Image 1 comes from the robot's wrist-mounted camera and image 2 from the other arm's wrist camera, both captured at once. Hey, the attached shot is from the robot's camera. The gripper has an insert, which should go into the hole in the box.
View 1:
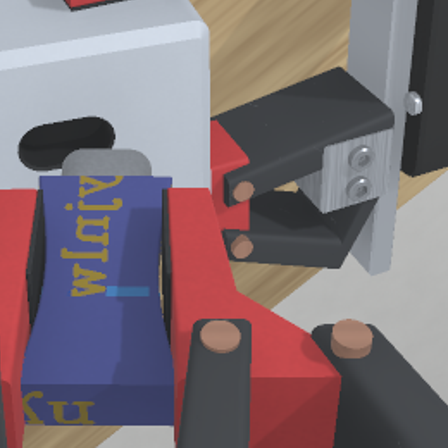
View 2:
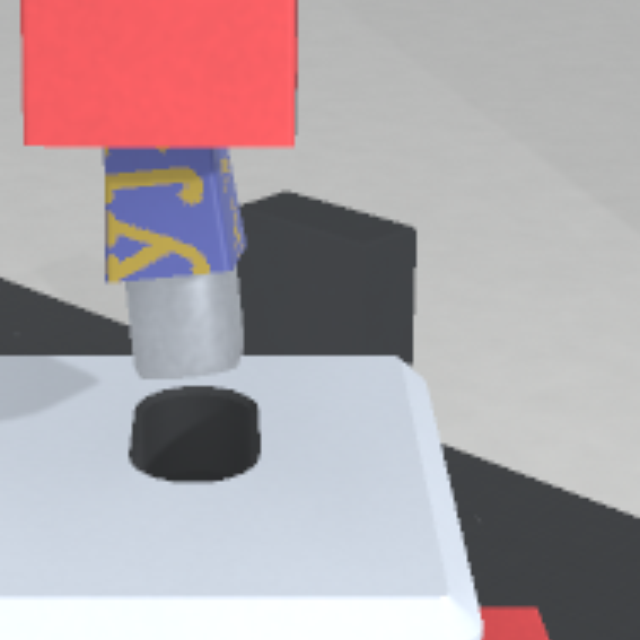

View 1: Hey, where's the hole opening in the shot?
(67, 144)
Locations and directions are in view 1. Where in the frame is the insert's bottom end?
(106, 164)
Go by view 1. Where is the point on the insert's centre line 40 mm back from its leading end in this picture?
(97, 375)
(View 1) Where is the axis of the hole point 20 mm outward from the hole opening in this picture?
(91, 216)
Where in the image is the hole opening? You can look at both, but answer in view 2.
(195, 431)
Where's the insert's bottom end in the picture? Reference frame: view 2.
(191, 363)
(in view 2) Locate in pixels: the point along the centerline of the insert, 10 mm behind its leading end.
(176, 221)
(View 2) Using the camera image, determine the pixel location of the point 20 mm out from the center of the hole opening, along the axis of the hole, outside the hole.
(193, 173)
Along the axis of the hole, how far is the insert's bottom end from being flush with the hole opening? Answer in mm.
7.7 mm
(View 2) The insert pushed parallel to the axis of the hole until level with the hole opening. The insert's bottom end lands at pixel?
(192, 462)
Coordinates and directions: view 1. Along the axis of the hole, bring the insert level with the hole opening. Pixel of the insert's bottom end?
(96, 139)
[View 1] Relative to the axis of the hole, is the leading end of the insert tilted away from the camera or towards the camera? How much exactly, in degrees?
Towards, 3°
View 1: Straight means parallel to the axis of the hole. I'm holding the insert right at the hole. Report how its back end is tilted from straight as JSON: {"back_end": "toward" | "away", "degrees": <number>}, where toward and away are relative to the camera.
{"back_end": "away", "degrees": 3}
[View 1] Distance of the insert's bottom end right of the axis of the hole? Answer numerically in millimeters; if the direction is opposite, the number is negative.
+5.0
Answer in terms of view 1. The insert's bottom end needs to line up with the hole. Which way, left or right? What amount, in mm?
Left, 5.0 mm
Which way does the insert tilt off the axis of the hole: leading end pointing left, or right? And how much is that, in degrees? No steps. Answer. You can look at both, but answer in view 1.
Right, 16°
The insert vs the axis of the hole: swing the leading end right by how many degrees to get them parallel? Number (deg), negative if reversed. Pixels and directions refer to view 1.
-16
